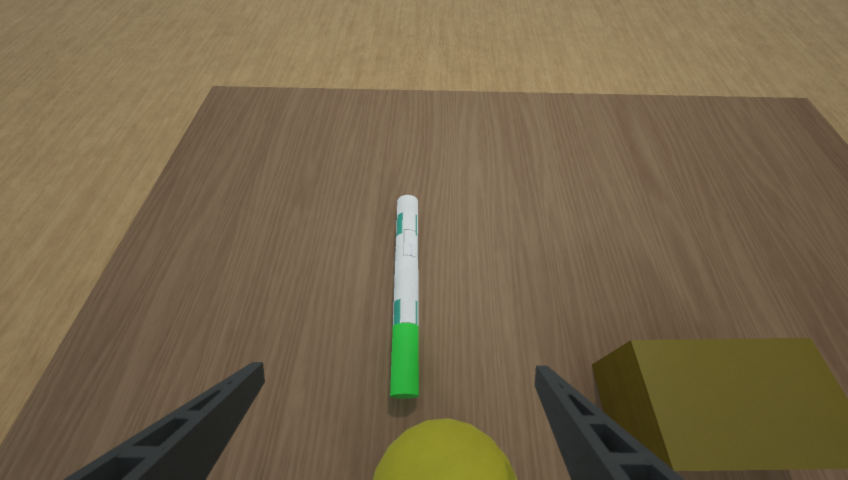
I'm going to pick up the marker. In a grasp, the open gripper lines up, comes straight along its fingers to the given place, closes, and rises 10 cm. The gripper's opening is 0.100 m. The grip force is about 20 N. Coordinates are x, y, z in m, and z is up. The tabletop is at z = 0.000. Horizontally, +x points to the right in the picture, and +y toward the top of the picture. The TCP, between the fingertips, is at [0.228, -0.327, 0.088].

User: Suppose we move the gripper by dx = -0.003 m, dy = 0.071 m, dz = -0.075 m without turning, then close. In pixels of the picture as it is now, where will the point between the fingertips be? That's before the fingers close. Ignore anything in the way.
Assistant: [405, 286]

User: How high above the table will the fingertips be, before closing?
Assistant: 0.013 m

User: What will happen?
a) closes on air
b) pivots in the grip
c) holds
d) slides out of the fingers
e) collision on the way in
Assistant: c

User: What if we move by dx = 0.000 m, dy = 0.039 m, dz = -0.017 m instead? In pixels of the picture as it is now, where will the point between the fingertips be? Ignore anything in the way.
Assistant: [404, 294]

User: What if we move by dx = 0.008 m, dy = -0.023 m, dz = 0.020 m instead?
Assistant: [419, 444]
